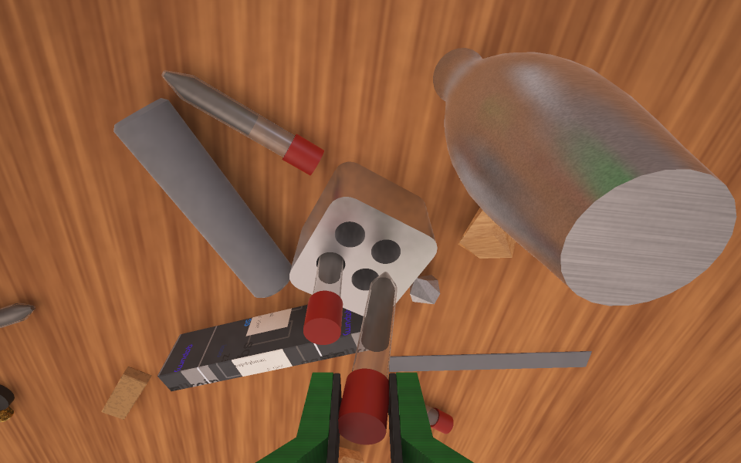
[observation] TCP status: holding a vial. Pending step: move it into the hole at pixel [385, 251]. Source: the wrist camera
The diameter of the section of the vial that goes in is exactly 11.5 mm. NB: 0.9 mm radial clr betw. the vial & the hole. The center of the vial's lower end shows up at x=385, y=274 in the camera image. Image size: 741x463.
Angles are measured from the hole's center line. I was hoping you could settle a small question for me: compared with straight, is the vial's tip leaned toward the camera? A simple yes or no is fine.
No
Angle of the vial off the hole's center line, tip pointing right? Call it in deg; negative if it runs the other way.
8
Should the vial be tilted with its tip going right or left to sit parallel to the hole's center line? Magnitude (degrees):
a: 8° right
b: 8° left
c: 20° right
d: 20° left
b
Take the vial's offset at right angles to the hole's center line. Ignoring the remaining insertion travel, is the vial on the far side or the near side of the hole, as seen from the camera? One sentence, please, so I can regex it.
It is on the far side.
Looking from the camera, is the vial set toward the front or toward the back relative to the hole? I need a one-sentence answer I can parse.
It is set toward the back.
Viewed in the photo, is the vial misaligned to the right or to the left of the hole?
Left
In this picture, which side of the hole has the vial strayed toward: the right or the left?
It has strayed toward the left.
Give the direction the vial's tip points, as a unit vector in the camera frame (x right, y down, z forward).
[0.14, -0.47, 0.87]
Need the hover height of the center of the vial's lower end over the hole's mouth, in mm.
7.0 mm
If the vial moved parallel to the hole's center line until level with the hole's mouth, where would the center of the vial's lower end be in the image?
x=385, y=264
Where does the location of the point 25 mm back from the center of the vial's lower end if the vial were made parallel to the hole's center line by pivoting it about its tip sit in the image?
x=388, y=314
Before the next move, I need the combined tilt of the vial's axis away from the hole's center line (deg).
8°
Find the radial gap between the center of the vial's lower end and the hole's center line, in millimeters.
7.2 mm
